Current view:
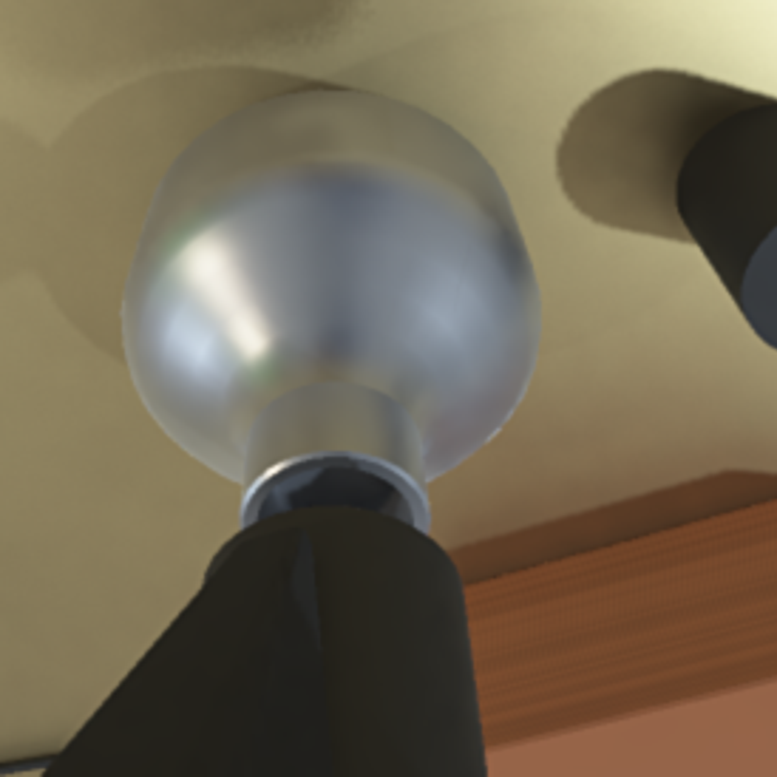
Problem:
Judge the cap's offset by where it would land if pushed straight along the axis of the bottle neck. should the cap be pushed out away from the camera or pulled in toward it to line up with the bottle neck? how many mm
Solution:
pushed out away from the camera, 1 mm
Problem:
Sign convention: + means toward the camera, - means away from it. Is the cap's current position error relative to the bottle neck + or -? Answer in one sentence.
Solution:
The error is +.
